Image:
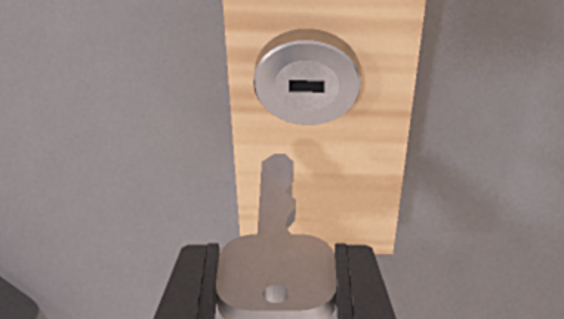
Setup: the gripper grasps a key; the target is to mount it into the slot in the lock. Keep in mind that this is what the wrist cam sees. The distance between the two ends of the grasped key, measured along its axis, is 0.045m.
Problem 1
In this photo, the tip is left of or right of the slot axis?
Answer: Left

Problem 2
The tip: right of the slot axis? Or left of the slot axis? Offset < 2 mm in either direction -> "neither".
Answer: Left

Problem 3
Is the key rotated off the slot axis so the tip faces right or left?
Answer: Left

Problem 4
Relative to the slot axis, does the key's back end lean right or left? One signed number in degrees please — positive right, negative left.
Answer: 2

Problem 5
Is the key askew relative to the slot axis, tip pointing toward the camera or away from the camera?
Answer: Away

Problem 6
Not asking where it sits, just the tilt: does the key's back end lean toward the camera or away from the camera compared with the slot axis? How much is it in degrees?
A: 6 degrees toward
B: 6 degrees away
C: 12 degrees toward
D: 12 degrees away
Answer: C

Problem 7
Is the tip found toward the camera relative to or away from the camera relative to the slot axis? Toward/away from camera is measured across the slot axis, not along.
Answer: Away
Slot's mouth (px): (306, 86)
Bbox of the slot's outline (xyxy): [288, 79, 325, 92]
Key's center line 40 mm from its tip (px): (276, 297)
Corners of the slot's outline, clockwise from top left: (288, 79), (325, 80), (324, 92), (288, 91)
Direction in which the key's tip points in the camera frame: [0.00, -0.52, 0.85]
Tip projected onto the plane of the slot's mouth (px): (283, 119)
